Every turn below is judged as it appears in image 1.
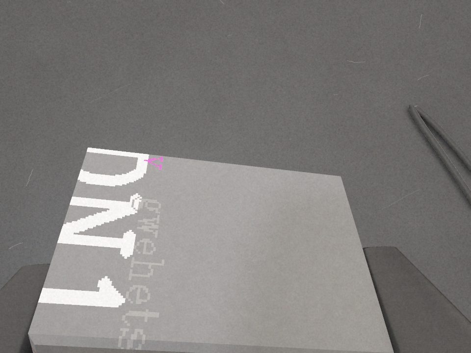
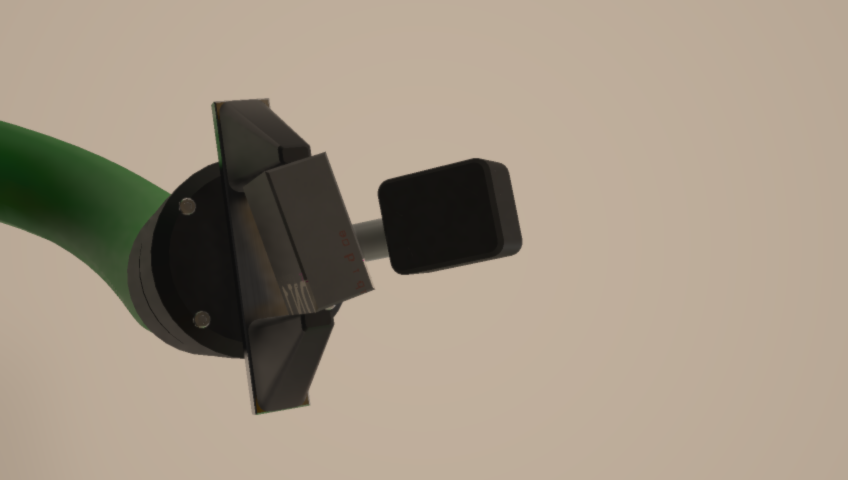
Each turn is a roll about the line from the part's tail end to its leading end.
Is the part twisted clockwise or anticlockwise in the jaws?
clockwise
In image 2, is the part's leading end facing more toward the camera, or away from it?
toward
